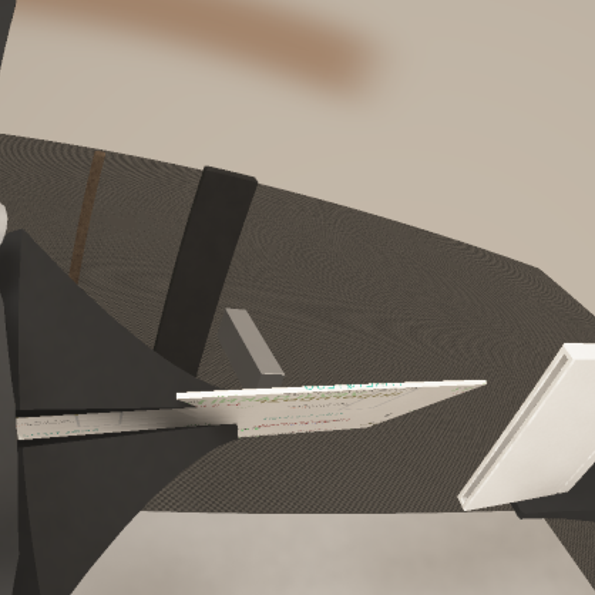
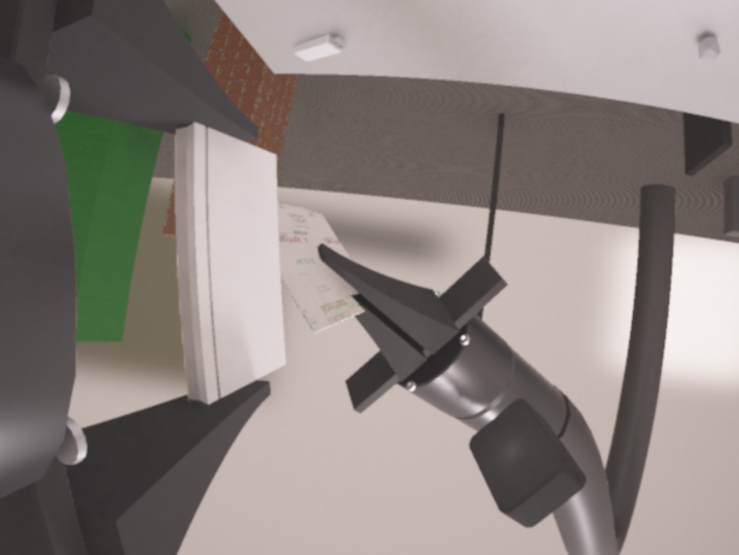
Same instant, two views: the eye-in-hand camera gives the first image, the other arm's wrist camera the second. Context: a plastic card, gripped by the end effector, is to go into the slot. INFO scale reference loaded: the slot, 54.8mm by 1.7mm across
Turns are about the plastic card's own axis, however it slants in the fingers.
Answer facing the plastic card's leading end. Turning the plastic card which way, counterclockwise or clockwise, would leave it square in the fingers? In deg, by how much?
9° counterclockwise
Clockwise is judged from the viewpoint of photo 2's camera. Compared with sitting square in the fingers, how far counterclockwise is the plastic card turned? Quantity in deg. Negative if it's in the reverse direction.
-9
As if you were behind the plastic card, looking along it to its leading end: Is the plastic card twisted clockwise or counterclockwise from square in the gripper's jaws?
counterclockwise
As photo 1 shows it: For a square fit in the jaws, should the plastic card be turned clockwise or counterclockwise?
clockwise
